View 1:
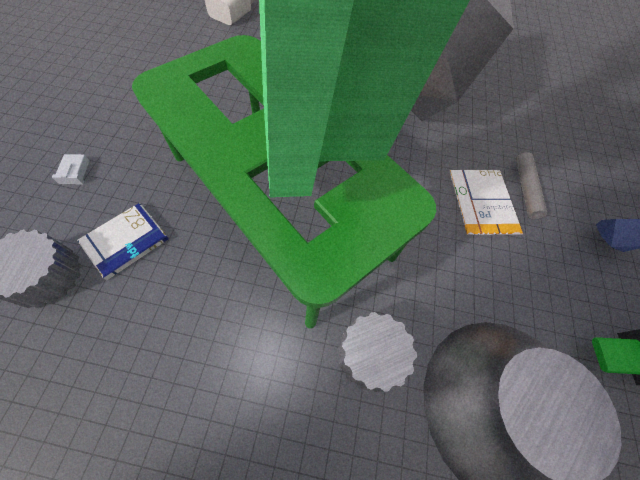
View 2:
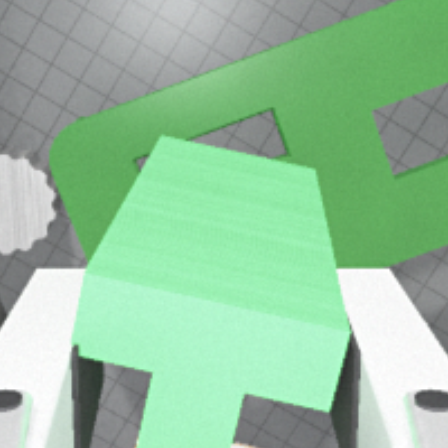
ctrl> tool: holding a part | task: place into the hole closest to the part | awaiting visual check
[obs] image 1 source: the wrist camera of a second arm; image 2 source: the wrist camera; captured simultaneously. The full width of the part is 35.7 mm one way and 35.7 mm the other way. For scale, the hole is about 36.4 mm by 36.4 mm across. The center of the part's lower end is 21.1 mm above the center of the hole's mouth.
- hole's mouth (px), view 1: (315, 179)
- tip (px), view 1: (325, 144)
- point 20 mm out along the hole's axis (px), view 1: (319, 140)
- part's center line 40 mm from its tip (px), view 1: (356, 7)
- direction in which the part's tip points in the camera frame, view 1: [-0.13, 0.37, 0.92]
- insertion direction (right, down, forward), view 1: [-0.06, 0.44, 0.90]
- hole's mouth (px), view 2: (228, 202)
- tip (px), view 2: (221, 225)
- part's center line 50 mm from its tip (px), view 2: (209, 300)
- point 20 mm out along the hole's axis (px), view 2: (233, 220)
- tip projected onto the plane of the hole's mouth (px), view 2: (217, 206)
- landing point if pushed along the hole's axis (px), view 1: (320, 185)
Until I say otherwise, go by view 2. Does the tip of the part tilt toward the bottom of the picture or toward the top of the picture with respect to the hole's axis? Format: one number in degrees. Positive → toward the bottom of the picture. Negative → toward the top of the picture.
-2.5
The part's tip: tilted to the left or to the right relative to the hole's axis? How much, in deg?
right, 5.4°
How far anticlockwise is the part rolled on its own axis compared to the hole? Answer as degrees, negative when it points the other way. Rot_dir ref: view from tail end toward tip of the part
-32.4
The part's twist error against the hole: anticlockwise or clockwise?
The twist error is clockwise.
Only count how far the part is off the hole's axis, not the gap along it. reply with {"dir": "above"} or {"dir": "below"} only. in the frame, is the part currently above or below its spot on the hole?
{"dir": "below"}
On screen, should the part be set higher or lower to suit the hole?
higher
